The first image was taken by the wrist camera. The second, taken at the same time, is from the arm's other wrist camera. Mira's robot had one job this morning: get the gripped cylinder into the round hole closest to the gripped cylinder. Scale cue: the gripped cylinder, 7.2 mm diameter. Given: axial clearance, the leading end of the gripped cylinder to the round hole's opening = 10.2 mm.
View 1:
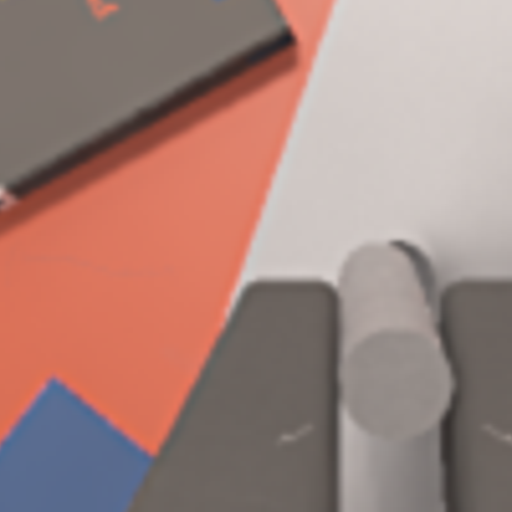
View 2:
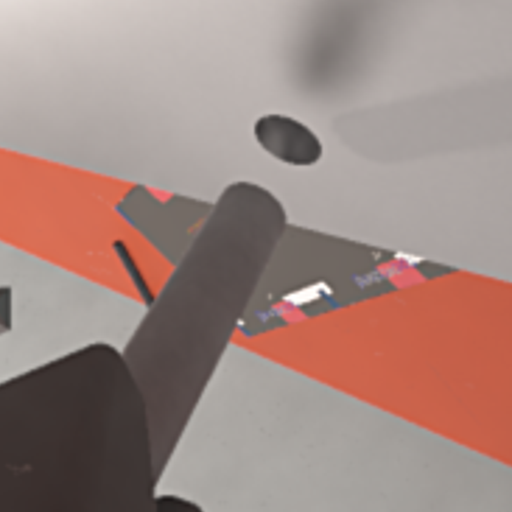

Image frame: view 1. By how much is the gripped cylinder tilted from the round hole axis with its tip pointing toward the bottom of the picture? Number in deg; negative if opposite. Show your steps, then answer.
Tip at (377, 280)
30 mm back along its center line: (388, 340)
If it were straight, that would be at (305, 282)
The difference has a component of 58.0 px toward the bottom of the picture
At about 13.66 px/mm, that's 58.0 / 13.66 = 4.2 mm
Its rear end leans asin(4.2 / 30) = 8° that way, so its tip points toward the top of the picture
Answer: -8
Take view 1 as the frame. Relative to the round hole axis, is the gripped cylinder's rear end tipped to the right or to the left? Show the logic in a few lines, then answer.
Tip at (377, 280)
30 mm back along its center line: (388, 340)
If it were straight, that would be at (305, 282)
The difference has a component of 80.6 px to the right
At about 13.38 px/mm, that's 80.6 / 13.38 = 6.0 mm
Its rear end leans asin(6.0 / 30) = 12° that way, so its tip points to the left
Answer: Right
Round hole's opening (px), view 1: (395, 280)
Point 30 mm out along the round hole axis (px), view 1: (333, 281)
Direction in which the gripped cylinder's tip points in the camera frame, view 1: [0.00, -0.12, 0.99]
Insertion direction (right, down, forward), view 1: [0.20, 0.02, 0.98]
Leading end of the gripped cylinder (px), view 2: (252, 212)
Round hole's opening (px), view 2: (287, 140)
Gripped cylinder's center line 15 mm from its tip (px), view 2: (193, 316)
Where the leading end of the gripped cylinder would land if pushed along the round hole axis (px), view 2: (287, 140)
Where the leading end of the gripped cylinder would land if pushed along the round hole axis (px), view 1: (396, 280)
